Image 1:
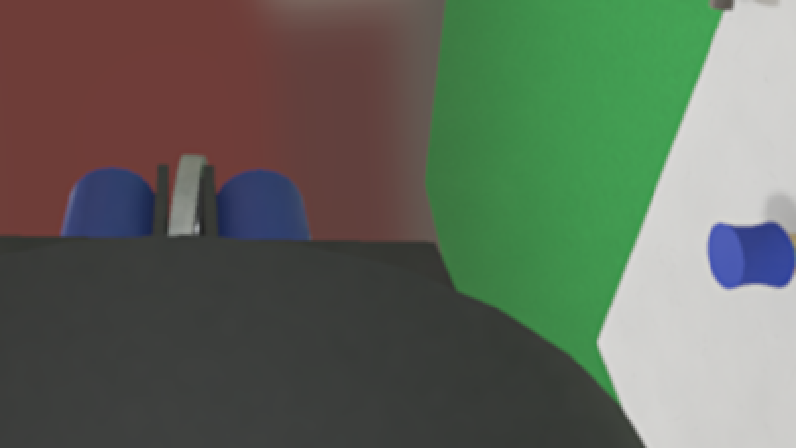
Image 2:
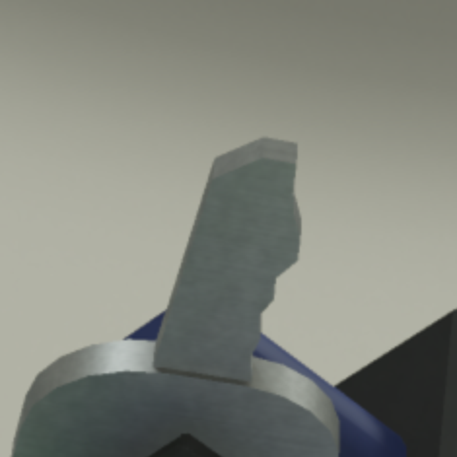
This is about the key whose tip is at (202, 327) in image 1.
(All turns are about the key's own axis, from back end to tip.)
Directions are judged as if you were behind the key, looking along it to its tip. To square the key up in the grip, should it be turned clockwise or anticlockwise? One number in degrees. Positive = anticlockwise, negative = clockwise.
+6

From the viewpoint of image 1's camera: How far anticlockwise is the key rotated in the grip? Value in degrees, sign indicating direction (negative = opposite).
-6

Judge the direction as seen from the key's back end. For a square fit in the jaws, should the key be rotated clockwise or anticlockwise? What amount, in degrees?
6 degrees anticlockwise
